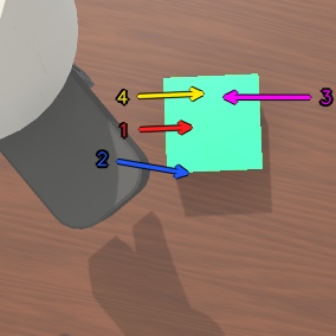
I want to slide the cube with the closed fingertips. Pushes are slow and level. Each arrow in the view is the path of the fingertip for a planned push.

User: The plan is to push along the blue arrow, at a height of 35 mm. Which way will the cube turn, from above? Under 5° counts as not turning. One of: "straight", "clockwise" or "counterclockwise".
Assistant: counterclockwise
